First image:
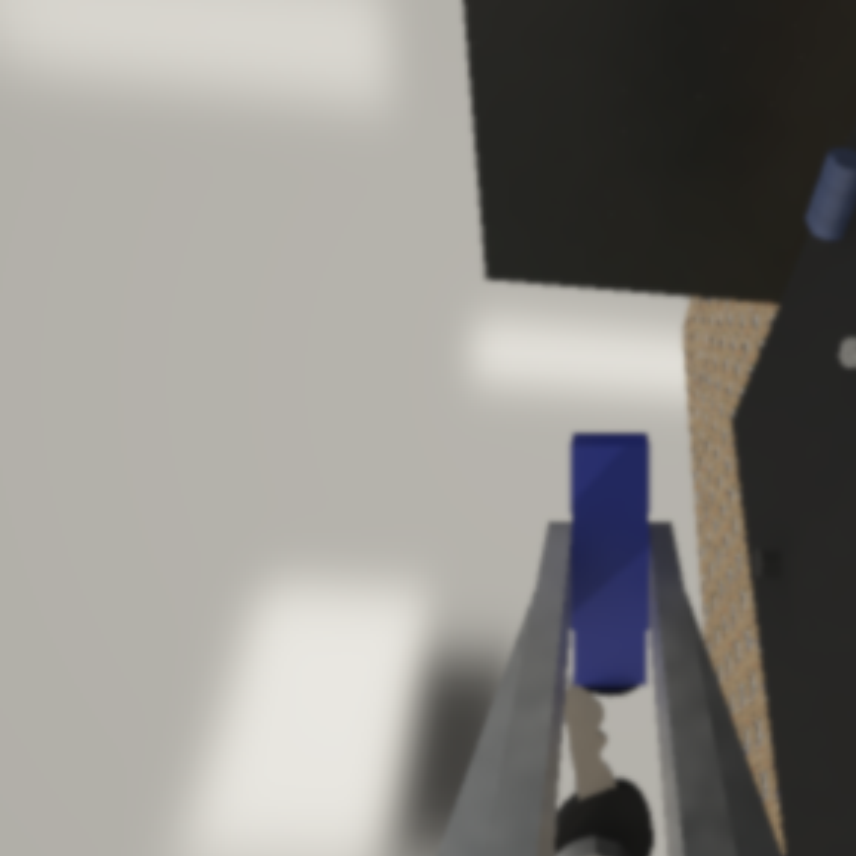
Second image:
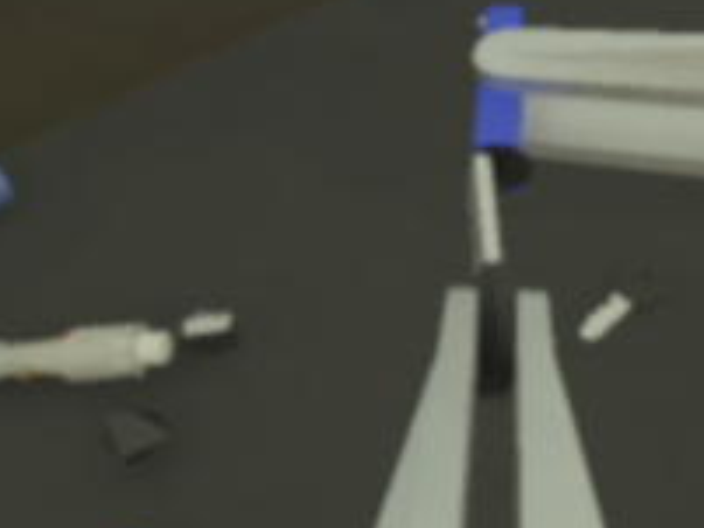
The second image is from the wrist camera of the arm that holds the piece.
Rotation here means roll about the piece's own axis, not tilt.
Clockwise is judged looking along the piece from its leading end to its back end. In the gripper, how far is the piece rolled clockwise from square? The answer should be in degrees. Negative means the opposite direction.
-13.0
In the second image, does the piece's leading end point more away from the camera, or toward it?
away
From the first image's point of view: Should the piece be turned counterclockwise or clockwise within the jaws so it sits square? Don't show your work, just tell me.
clockwise
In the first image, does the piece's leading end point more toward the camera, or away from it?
toward
